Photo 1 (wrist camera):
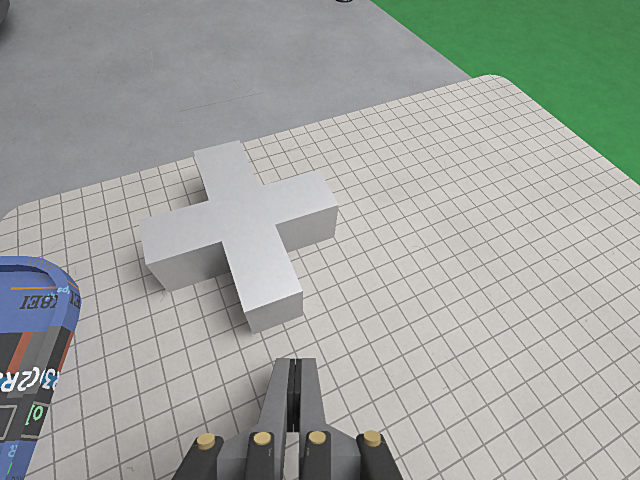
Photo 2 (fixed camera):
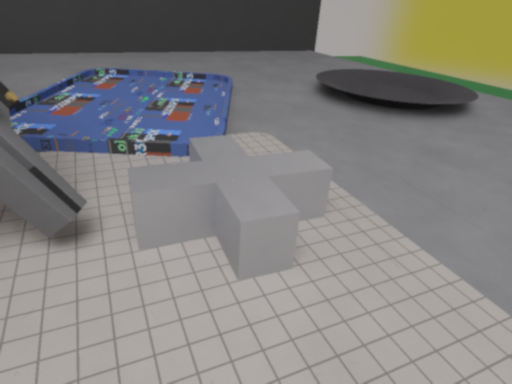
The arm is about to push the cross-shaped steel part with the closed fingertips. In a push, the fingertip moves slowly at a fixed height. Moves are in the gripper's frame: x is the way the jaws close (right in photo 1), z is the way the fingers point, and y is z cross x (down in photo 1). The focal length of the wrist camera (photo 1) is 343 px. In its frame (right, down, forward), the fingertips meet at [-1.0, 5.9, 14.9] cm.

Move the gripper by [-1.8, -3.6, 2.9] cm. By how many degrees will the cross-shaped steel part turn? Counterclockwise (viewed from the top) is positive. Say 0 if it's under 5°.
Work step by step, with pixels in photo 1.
The push goes from [295, 375] to [261, 277].
In photo 1, it goes mostly up.
The center of mass is at [245, 229].
The push's line passes through the center of mass.
Pushing up, through the center of mass, slides it with almost no turn.
Answer: 0
